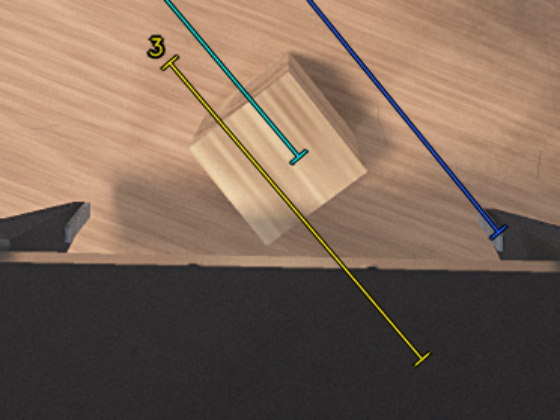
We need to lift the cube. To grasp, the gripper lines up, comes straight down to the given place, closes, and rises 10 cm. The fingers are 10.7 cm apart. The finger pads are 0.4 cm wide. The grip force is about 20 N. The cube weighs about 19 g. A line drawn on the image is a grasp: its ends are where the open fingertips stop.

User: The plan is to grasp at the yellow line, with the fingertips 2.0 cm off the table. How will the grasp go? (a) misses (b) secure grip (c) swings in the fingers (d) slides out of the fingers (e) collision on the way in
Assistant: b
